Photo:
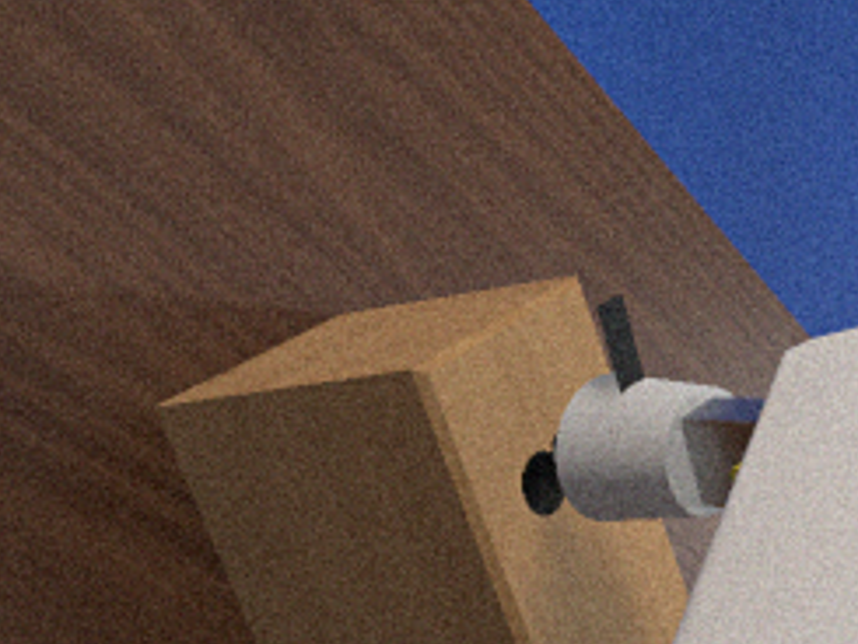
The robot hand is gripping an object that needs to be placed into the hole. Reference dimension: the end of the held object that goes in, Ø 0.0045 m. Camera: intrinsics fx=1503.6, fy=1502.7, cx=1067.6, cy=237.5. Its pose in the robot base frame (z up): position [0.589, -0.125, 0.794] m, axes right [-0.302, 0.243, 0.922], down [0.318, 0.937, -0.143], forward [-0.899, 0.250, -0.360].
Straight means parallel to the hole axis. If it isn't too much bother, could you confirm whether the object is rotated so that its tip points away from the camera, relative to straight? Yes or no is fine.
Yes
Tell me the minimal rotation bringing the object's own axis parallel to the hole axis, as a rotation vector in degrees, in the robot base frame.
[5, -7, 0]
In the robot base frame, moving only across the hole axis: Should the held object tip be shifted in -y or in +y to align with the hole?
+y
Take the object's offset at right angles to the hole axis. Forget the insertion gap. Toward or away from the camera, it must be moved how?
Away from the camera
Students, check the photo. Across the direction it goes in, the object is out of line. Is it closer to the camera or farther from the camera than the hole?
Closer
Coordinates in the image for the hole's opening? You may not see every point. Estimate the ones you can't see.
[544, 483]
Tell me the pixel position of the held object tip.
[563, 445]
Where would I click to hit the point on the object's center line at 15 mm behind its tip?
[707, 451]
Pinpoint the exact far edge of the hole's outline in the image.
[564, 480]
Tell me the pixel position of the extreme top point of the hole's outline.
[542, 453]
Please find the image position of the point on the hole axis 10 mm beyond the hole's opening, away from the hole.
[641, 472]
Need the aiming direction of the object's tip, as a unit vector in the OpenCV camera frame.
[-0.90, 0.03, 0.44]
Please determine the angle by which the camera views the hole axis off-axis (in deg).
48.9 deg
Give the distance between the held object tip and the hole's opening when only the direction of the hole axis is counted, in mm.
4 mm
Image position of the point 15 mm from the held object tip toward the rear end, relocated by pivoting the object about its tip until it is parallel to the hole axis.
[716, 427]
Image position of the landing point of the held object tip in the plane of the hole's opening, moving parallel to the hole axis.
[523, 449]
